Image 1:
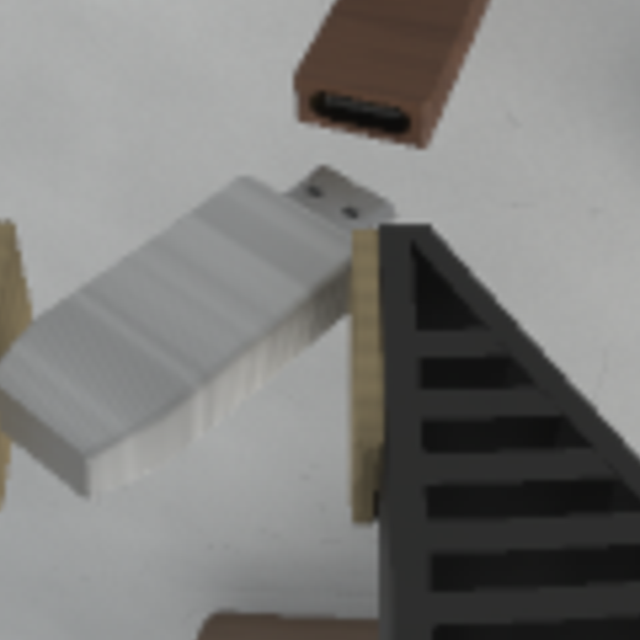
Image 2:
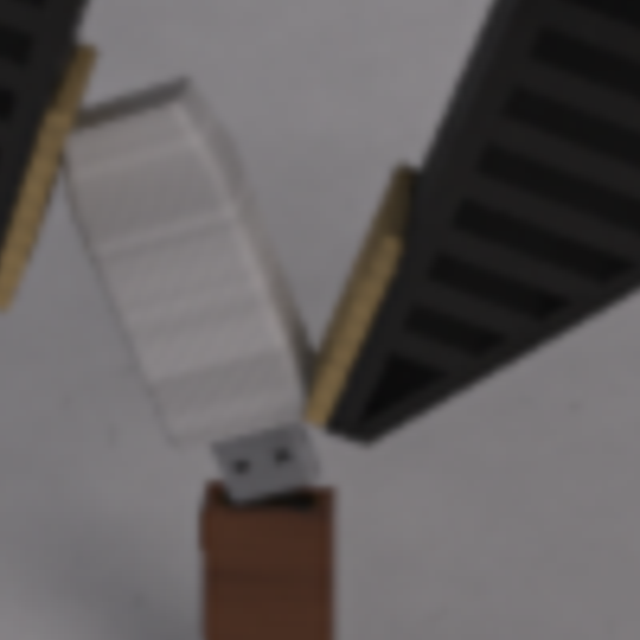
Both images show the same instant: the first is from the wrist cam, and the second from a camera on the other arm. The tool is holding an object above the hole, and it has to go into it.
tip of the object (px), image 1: x=357, y=192
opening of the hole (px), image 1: x=359, y=113
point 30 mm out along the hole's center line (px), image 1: x=218, y=387
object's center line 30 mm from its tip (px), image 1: x=90, y=398
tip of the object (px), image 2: x=277, y=487
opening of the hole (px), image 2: x=268, y=499
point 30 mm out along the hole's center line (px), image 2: x=263, y=185
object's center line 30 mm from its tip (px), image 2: x=148, y=166
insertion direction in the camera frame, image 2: [0.02, 0.80, 0.60]
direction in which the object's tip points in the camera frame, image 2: [0.34, 0.81, 0.47]
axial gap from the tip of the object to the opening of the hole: 4 mm
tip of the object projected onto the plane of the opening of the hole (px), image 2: x=278, y=530
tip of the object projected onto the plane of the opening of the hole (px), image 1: x=374, y=157
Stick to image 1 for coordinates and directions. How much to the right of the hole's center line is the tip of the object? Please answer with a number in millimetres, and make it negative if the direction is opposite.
3
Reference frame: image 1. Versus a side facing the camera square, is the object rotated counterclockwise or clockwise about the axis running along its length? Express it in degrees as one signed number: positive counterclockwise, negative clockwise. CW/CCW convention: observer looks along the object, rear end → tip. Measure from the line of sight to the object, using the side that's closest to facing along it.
32
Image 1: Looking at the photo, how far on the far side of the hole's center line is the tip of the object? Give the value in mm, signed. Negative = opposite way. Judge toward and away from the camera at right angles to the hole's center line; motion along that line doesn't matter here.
4
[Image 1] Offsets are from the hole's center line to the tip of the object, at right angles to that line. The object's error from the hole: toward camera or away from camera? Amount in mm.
Away from camera, 4 mm.
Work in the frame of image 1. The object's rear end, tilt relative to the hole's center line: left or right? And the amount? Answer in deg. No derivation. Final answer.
left, 20°
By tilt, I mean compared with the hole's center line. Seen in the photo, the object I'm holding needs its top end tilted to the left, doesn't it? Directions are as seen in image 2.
No
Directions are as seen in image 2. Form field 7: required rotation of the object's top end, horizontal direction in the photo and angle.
Right, 19°
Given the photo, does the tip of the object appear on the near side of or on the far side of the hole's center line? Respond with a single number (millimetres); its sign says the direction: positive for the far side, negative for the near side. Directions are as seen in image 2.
-5
